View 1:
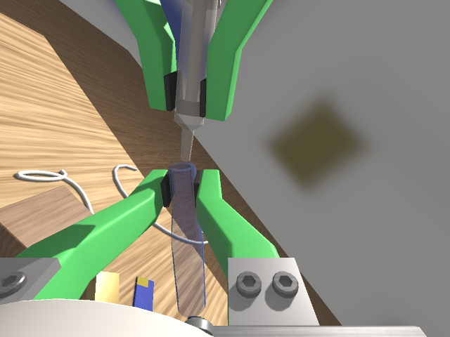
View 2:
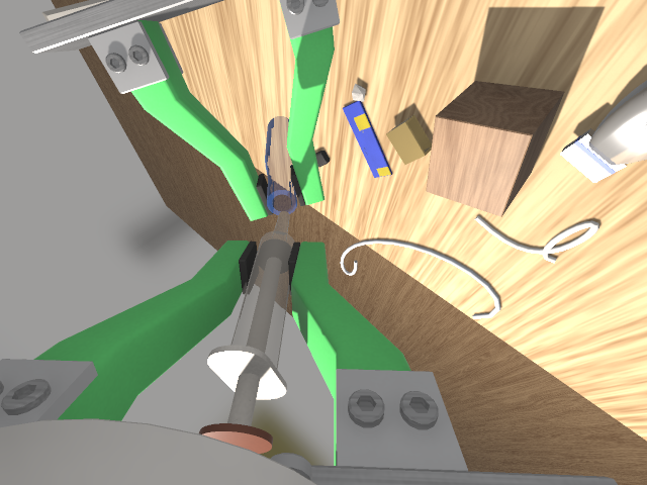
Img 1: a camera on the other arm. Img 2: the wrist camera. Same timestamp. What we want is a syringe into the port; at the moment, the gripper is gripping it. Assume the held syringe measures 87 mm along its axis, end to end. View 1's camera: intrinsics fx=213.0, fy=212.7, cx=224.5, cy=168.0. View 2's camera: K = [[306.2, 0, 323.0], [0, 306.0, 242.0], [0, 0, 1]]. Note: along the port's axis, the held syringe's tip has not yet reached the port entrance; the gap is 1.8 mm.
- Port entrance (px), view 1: (182, 166)
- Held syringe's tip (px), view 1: (185, 160)
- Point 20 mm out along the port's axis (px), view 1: (179, 125)
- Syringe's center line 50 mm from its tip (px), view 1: (195, 51)
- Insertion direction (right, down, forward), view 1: [0.00, 0.94, 0.33]
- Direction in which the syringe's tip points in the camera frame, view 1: [-0.15, 0.93, 0.32]
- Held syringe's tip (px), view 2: (284, 215)
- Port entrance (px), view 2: (282, 203)
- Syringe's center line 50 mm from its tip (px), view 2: (264, 309)
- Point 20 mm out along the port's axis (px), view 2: (282, 230)
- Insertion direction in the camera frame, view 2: [-0.11, -0.63, 0.77]
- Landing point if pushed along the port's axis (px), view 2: (284, 213)
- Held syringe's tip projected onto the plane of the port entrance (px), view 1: (185, 163)
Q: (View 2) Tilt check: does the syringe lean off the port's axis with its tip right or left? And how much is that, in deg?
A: Right, 8 deg
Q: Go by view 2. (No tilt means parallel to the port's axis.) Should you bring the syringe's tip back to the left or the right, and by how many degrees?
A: The left, 8°
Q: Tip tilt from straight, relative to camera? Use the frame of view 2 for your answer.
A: 3° toward the camera.
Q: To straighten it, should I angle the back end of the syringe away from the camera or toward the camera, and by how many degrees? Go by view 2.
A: Toward the camera, 3 degrees
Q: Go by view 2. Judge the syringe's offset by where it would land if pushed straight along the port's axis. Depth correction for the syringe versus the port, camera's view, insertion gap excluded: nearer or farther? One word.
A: nearer
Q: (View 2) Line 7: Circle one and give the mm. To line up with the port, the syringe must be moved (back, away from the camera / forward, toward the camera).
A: Forward, toward the camera, 5.2 mm
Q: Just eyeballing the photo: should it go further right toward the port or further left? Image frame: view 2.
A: It should go further left.
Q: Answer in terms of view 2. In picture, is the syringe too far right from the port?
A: Yes
